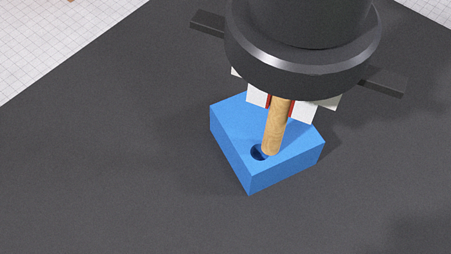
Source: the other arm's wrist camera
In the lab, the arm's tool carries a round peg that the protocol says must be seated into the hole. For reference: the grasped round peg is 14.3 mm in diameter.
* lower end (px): (270, 147)
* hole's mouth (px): (259, 152)
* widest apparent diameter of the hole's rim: 20 px
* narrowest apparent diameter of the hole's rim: 17 px
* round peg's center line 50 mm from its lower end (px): (279, 109)
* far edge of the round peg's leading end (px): (271, 140)
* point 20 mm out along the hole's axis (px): (262, 139)
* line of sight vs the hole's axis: 29 degrees
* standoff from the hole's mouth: 2 mm
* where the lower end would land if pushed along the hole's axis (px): (269, 148)
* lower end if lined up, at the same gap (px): (260, 150)
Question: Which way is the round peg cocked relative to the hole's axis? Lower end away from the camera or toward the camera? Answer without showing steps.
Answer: toward
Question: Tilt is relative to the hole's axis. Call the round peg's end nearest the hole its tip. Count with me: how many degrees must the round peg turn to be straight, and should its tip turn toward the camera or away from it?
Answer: 3 degrees, away from the camera.
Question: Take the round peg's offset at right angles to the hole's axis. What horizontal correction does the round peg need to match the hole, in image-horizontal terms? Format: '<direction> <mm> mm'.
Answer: left 7 mm
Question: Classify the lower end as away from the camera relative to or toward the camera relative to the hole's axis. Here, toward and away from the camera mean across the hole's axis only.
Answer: away
